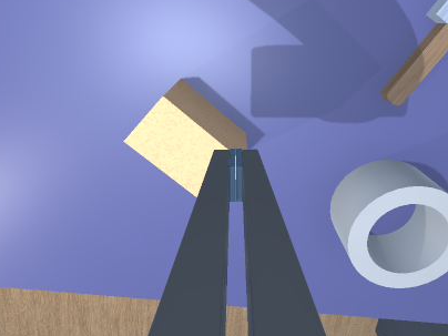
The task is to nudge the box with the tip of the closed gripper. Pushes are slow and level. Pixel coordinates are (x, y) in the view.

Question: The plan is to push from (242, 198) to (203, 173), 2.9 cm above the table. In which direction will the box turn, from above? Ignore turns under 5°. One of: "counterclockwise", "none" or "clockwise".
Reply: clockwise
